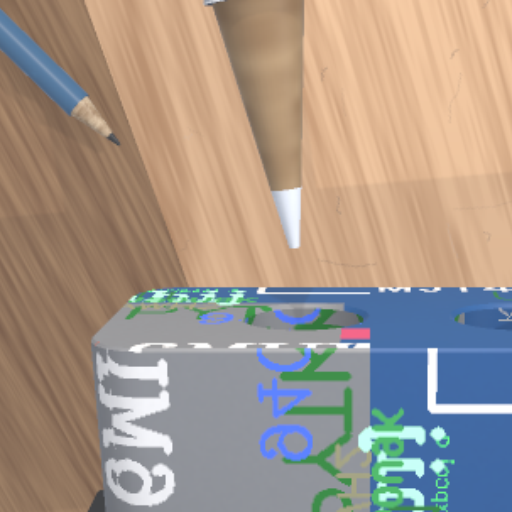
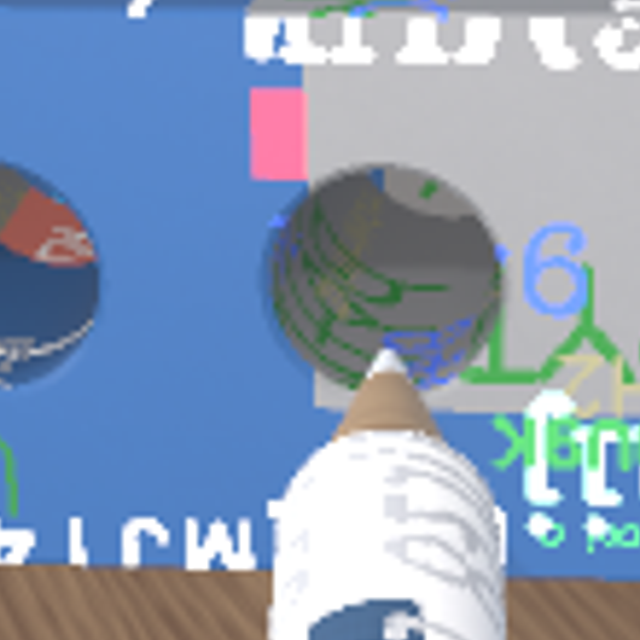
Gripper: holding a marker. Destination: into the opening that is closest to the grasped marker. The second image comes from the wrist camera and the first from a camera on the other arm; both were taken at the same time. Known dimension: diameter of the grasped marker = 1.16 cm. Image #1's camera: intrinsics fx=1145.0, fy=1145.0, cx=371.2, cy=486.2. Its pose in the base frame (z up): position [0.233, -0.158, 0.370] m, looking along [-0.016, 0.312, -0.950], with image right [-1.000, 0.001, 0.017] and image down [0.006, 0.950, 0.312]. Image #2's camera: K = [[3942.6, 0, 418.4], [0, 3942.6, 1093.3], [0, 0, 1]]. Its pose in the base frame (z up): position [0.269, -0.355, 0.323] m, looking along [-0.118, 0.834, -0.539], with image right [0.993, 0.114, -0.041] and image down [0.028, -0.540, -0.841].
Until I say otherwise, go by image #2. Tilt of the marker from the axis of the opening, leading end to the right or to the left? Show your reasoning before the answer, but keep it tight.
Leading end at [387, 358]
30 mm back along its center line: [388, 562]
If it were straight, that would be at [315, 563]
The difference has a component of 67.8 px to the right
At about 19.68 px/mm, that's 67.8 / 19.68 = 3.4 mm
Its rear end leans asin(3.4 / 30) = 7° that way, so its leading end points to the left
Answer: Left
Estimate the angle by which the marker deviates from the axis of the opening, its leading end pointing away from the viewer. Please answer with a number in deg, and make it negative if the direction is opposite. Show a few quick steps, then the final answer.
Leading end at [387, 358]
30 mm back along its center line: [388, 562]
If it were straight, that would be at [315, 563]
The difference has a component of 23.9 px toward the viewer
At about 18.05 px/mm, that's 23.9 / 18.05 = 1.3 mm
Its rear end leans asin(1.3 / 30) = 2° that way, so its leading end points away from the viewer
Answer: 2
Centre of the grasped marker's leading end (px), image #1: [294, 247]
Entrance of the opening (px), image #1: [304, 316]
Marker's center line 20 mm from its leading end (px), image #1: [267, 62]
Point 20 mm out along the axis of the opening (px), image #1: [300, 134]
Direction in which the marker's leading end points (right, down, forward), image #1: [0.12, 0.93, 0.35]
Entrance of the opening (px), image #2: [384, 287]
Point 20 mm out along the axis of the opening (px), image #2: [339, 409]
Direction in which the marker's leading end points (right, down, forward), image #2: [-0.01, -0.51, 0.86]
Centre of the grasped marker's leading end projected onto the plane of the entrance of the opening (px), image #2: [403, 314]
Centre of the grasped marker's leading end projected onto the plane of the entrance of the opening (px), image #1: [296, 313]
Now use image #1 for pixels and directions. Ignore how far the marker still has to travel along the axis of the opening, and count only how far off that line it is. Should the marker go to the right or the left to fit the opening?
It should go to the right.
